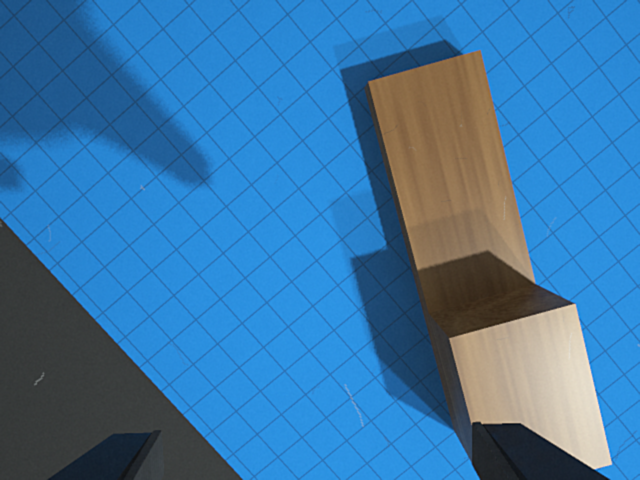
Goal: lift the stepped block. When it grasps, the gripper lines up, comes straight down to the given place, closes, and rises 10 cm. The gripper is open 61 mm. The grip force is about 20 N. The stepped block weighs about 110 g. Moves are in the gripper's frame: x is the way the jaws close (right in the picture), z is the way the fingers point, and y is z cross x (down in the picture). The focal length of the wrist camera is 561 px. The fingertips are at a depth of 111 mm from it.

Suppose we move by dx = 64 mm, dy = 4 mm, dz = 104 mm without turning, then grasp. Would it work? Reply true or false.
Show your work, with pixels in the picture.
Open fingertips: (401, 323) and (560, 319)
Their height above the table: 22 mm
Way in: clear.
The fingers overlap it by 28 mm from their tips.
Width at the pads: 45 mm
Once gripped, the pads press on it about 5° from head-on.
Weight: about 110 g
Center of mass: (486, 309), 5 mm horizontally from the middle of where it's gripped
The pads can hold that.
Answer: true
